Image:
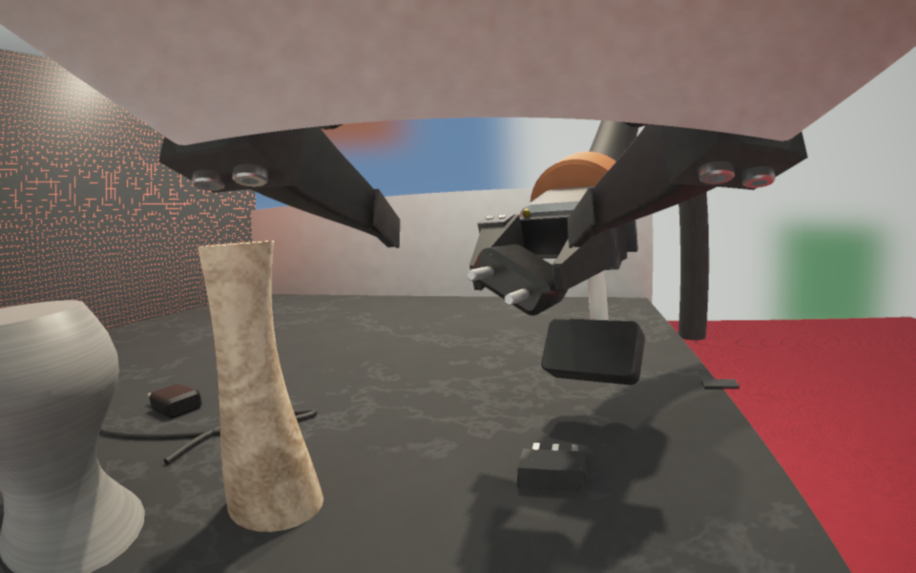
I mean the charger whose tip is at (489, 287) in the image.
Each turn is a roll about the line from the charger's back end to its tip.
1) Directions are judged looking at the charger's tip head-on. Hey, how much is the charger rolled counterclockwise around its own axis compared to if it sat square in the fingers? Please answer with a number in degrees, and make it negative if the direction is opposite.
-31
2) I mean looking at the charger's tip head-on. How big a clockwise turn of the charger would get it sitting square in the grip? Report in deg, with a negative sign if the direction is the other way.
-31
